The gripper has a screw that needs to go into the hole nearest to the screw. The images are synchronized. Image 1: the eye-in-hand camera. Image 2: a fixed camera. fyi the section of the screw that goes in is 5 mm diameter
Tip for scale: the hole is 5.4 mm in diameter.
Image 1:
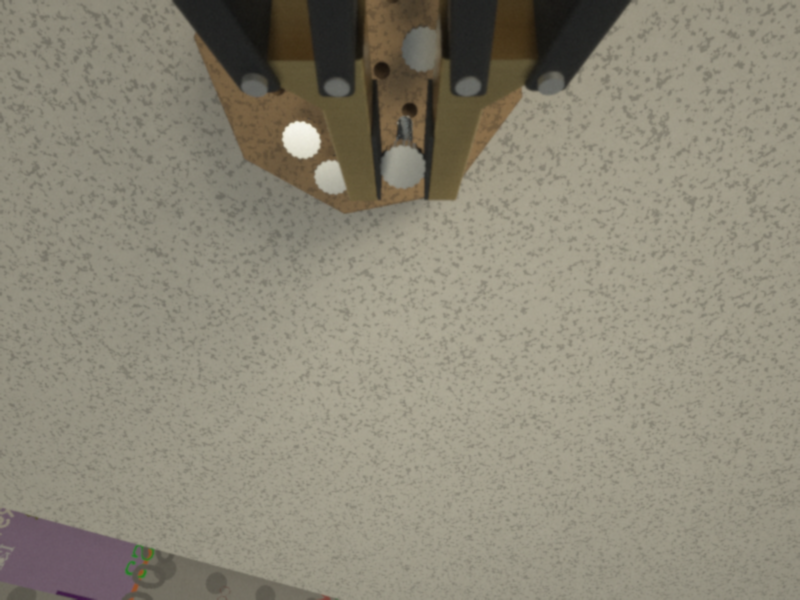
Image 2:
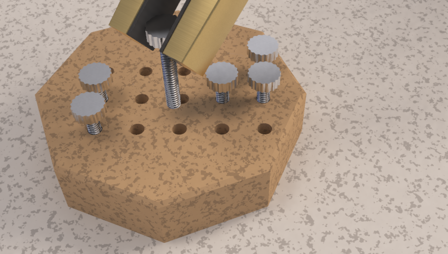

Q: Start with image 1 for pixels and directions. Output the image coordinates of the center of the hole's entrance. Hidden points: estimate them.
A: (409, 110)

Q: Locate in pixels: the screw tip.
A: (405, 123)

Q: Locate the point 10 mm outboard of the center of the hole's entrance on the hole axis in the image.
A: (409, 120)

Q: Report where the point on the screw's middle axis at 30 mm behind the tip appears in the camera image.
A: (403, 161)

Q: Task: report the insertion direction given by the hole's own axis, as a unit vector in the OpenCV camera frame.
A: [0.03, -0.59, 0.80]

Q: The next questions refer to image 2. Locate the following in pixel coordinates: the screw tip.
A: (173, 104)

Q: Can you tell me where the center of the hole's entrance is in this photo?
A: (179, 129)

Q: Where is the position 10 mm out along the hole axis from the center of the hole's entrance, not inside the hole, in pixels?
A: (177, 110)

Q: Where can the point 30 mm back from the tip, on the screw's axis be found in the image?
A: (165, 36)

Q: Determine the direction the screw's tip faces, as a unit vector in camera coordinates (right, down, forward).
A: [0.02, 0.67, 0.75]

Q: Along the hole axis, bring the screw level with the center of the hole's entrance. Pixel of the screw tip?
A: (176, 127)

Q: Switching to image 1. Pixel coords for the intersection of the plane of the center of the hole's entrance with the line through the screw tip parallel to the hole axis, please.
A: (405, 110)

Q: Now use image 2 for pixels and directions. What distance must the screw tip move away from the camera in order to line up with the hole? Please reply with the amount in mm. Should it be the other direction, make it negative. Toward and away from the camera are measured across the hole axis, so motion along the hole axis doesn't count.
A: -1

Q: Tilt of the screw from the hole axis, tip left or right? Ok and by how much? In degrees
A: 0.0 deg

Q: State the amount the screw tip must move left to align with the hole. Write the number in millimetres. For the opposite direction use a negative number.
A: -1

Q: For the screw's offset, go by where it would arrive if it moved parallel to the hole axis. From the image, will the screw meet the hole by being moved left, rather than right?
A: No
